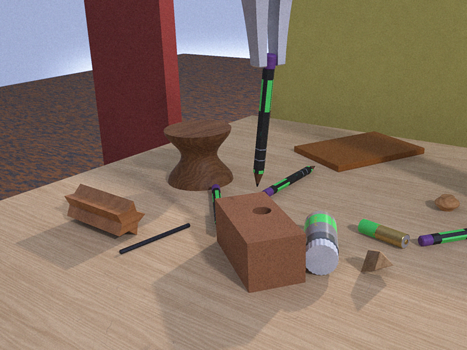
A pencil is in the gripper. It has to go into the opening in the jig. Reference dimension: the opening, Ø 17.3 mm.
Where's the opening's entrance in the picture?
(261, 210)
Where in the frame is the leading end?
(257, 186)
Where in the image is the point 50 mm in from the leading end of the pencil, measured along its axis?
(262, 133)
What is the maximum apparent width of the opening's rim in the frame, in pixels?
19 px
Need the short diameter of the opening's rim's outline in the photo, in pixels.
7 px
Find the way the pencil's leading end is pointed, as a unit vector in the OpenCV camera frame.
[-0.07, 0.90, 0.43]
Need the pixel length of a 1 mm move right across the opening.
1.1
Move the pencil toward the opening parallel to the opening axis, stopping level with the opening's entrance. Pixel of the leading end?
(257, 212)
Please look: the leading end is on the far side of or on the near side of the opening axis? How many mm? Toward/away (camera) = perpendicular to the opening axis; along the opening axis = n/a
Hard to tell from this view: somewhere between 11.0 mm to the near side and 0.0 mm. I'd look again from closer, or from another side.
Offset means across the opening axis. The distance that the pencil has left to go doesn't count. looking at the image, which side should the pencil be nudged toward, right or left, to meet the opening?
right
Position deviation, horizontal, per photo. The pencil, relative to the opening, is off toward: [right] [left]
Left
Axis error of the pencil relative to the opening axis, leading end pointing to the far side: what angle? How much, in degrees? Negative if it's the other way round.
+4.9
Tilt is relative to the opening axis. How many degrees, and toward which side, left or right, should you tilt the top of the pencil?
6.3 degrees, left
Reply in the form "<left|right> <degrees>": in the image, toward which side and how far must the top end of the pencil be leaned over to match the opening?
left 6.3
